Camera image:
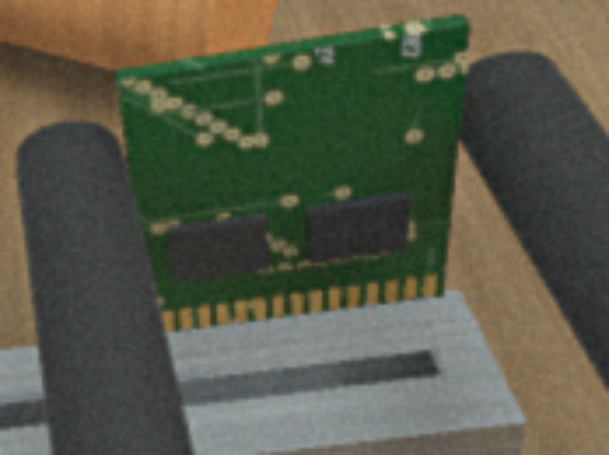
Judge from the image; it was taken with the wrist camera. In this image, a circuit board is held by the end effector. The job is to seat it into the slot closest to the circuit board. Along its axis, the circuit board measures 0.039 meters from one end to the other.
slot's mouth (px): (288, 377)
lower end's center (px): (293, 311)
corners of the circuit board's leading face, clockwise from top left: (148, 324), (437, 285), (443, 297), (151, 336)
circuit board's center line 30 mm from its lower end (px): (289, 115)
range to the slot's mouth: 14.8 cm
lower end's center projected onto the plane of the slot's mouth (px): (294, 377)
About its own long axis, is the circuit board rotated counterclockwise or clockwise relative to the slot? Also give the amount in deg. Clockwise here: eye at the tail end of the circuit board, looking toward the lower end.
0°
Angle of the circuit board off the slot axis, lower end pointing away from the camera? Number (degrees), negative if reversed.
0
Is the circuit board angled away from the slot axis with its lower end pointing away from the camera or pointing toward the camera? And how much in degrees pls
0°
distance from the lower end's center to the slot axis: 1 mm
